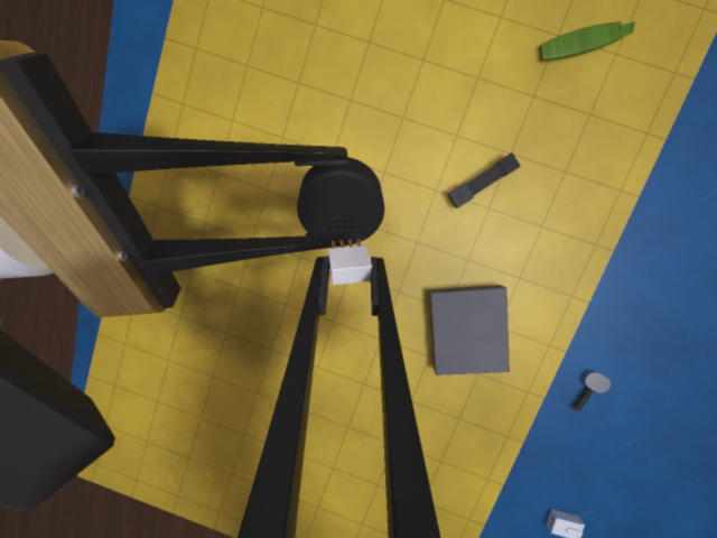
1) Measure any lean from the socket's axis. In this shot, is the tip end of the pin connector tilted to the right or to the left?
It's tilted to the left.
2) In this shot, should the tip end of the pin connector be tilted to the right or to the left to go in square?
It should be tilted to the right.
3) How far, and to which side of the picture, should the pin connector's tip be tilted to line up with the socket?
6.0° to the right
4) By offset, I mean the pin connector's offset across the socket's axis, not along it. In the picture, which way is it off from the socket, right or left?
right
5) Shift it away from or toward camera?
Away
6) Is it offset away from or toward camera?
Toward
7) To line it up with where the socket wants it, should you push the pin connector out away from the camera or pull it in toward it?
Push out
